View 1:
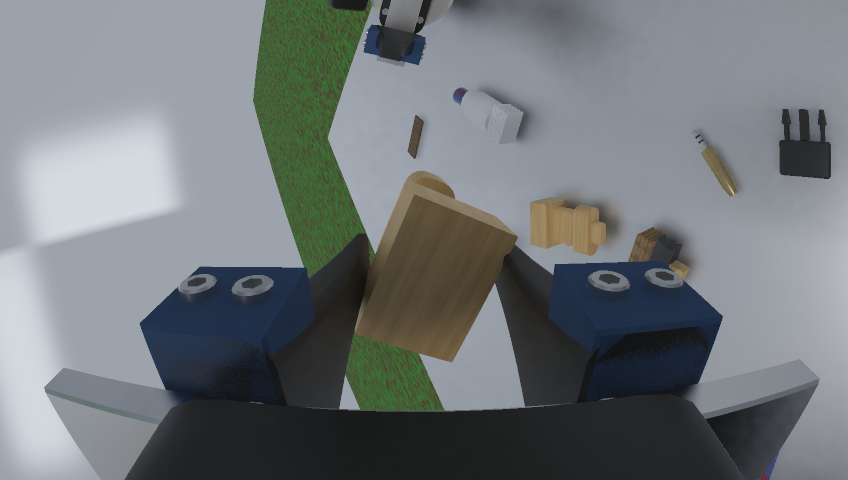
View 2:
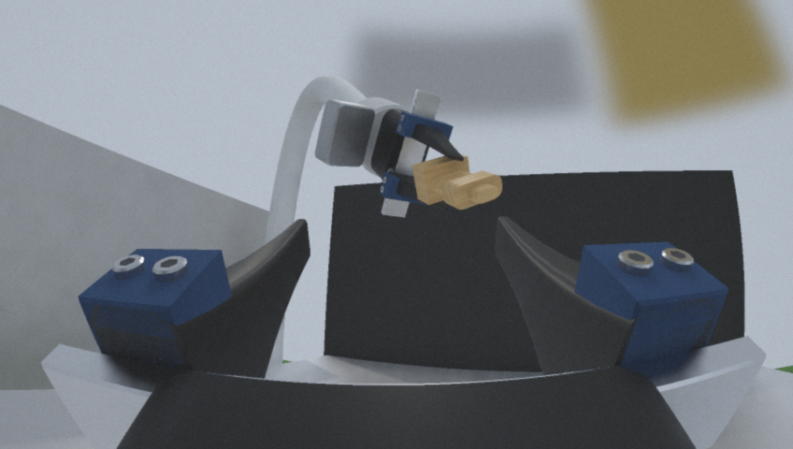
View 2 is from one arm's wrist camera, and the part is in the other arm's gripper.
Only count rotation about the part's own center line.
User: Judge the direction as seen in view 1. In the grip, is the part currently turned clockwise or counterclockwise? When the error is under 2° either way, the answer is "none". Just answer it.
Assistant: clockwise
